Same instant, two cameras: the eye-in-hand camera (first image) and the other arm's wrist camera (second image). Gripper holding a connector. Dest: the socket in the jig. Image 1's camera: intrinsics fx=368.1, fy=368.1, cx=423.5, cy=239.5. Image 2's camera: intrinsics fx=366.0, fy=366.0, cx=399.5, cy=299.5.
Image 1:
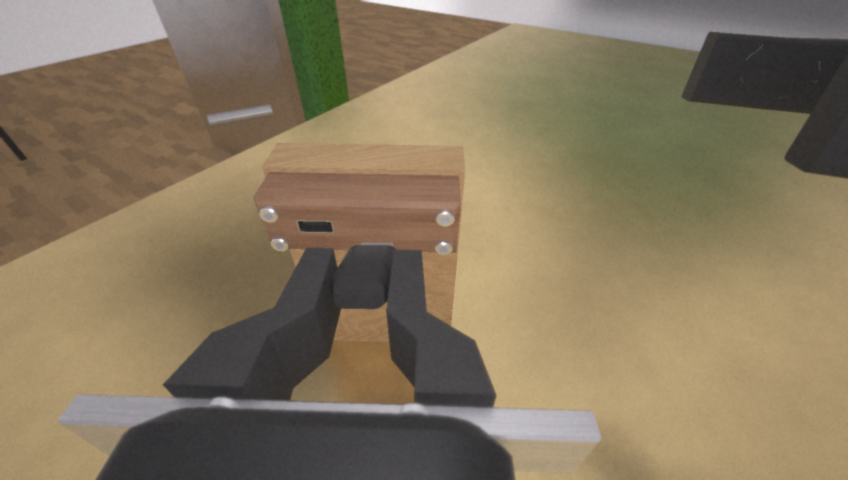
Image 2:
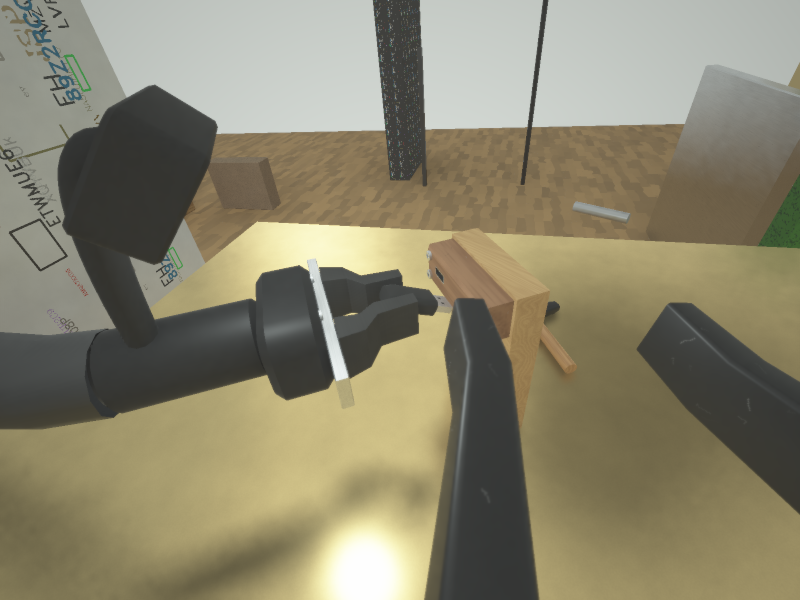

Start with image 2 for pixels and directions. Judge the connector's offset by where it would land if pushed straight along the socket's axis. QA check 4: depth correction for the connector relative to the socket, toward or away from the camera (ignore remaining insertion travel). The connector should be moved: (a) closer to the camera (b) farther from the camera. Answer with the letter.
b

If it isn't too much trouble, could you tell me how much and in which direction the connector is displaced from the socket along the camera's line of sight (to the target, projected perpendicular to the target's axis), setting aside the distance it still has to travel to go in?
15 mm toward the camera

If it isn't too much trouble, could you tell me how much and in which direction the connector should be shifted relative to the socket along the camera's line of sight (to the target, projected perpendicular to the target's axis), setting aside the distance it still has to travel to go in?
15 mm away from the camera

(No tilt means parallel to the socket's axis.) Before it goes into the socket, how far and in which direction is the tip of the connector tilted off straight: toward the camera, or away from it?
18° away from the camera

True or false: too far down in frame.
True

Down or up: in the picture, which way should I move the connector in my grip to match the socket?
up

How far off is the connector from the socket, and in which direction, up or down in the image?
19 mm down

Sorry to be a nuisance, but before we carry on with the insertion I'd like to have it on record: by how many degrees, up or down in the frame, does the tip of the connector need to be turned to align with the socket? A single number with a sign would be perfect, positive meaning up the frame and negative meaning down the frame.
+19°
